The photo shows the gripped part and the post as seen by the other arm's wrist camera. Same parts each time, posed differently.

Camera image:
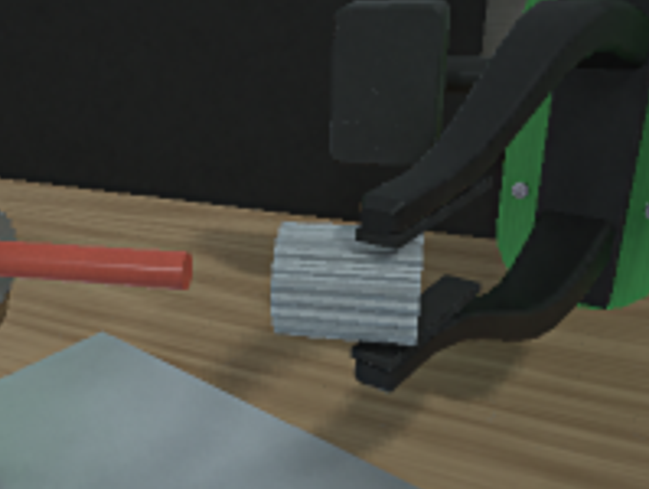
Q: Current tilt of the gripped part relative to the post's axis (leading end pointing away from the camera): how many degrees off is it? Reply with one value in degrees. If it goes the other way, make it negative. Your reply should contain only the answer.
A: 0

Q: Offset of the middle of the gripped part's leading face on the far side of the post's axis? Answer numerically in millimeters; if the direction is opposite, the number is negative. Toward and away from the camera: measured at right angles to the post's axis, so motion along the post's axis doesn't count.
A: 0.0
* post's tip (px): (187, 271)
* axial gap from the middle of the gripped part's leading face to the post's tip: 17.5 mm

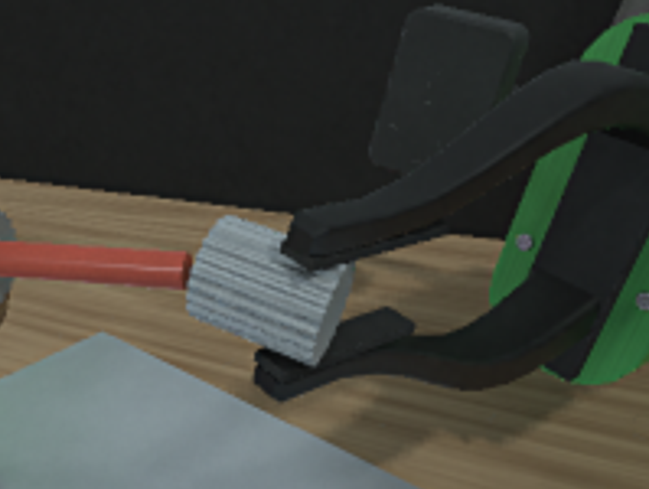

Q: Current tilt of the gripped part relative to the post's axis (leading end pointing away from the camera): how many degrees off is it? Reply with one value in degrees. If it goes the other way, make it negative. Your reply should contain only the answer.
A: 5

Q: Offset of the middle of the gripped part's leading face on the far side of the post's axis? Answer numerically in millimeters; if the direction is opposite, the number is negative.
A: -0.5
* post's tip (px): (187, 271)
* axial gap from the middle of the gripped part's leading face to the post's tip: 4.8 mm

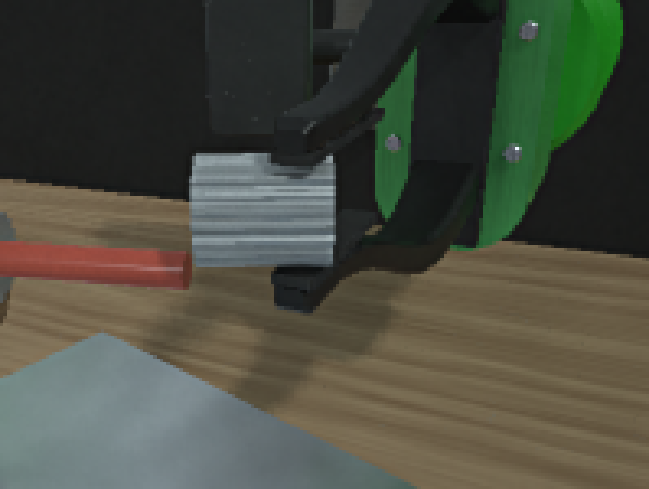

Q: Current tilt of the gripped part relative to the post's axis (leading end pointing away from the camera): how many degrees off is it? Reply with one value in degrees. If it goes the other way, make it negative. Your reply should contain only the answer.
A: -10

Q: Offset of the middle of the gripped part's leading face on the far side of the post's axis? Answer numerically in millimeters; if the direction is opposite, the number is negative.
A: -3.2
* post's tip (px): (187, 271)
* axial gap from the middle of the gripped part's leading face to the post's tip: 2.0 mm

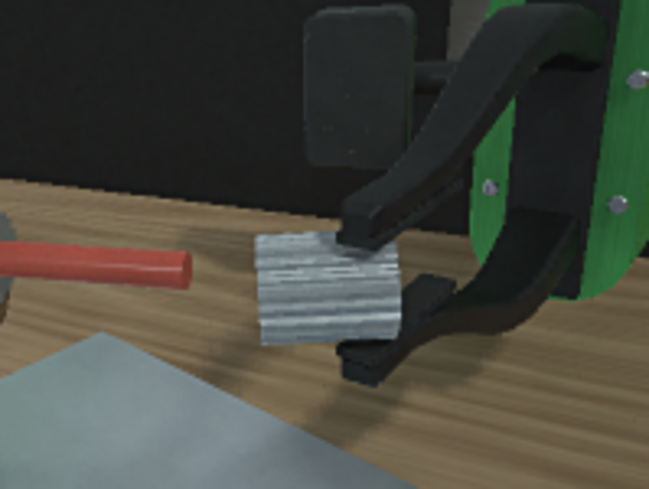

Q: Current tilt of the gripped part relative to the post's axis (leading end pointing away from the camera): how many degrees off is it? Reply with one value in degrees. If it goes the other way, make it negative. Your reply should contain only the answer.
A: -10

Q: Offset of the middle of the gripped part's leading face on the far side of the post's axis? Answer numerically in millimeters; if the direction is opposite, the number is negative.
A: 2.2
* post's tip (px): (187, 271)
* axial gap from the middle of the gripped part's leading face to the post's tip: 13.3 mm
